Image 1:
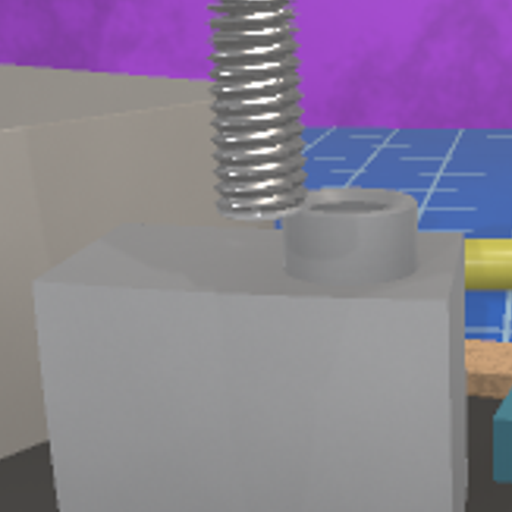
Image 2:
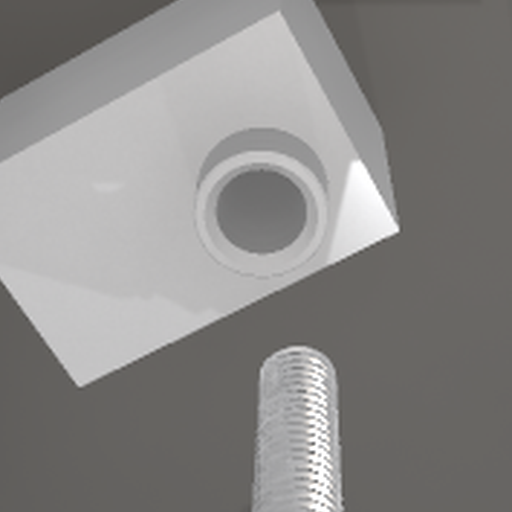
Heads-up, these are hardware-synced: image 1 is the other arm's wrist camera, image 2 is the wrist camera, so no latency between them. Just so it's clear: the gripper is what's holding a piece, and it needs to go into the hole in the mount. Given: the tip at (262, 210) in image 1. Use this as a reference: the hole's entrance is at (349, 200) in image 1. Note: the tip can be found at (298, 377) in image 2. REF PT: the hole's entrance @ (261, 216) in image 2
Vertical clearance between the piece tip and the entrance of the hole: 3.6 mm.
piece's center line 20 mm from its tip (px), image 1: (254, 49)
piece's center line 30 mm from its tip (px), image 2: (297, 501)
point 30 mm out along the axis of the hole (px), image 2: (255, 314)
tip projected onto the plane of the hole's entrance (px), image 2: (298, 365)
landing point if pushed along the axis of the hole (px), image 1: (263, 238)
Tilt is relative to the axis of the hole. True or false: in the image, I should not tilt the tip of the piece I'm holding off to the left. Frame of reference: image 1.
False
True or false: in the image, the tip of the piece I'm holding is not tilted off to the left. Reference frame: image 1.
True
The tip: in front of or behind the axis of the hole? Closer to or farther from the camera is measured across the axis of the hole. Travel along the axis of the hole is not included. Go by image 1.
in front
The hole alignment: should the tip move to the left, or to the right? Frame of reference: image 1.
right
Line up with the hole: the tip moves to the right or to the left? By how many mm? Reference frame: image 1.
right, 11.7 mm
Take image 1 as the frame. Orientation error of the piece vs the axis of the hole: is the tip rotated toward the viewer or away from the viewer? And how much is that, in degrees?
away, 1 degree
